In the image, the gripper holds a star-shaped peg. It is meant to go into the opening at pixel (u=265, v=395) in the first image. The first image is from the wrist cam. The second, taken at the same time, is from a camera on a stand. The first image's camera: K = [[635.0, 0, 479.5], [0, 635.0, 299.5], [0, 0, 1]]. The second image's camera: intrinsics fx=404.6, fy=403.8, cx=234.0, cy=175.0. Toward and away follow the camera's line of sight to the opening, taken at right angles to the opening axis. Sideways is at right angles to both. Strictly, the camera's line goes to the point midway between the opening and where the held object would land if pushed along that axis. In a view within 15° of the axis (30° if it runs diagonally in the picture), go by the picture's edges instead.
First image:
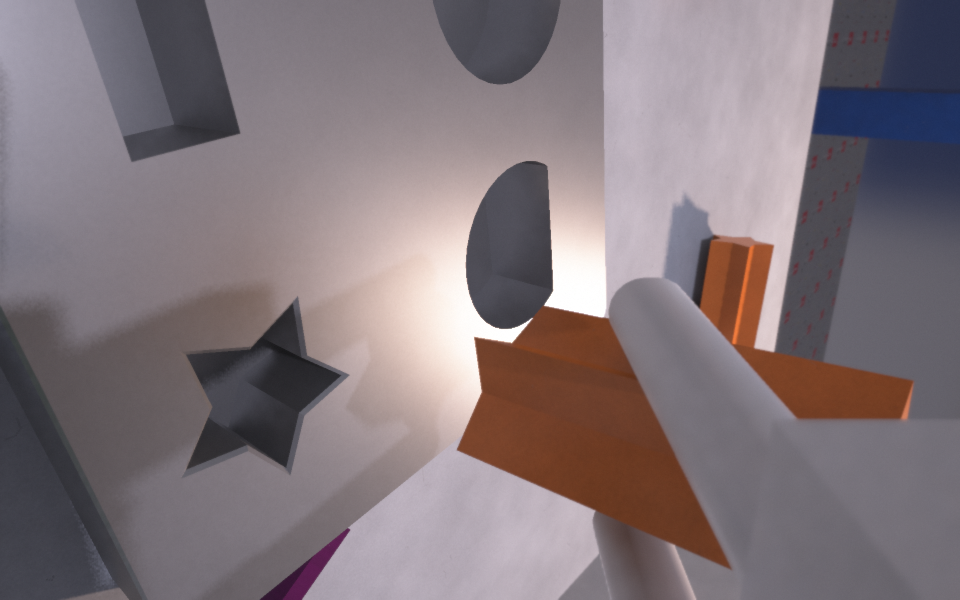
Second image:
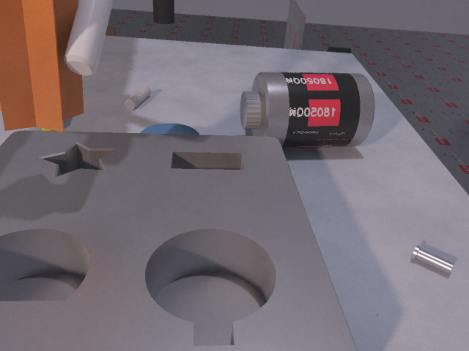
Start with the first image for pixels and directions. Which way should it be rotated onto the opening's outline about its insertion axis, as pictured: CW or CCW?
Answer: CCW
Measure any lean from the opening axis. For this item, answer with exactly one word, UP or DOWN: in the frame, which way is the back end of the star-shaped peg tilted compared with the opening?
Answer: UP
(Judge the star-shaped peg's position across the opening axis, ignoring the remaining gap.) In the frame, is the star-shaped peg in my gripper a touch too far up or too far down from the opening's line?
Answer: up
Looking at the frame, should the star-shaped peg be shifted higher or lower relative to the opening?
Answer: Lower
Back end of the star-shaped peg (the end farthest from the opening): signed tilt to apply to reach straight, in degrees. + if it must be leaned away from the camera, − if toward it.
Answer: 3°
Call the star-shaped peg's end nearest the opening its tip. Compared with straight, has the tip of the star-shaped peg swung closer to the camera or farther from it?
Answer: farther
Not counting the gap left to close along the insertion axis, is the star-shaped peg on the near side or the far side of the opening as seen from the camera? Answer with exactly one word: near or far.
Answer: far
